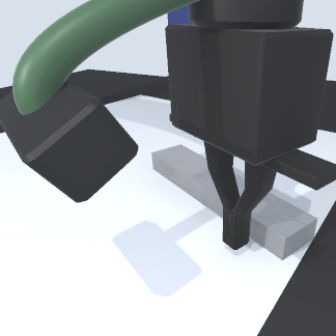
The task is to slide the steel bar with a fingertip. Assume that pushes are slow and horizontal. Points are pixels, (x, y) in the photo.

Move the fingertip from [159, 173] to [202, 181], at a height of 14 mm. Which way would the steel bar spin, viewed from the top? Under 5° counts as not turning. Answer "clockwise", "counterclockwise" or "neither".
clockwise
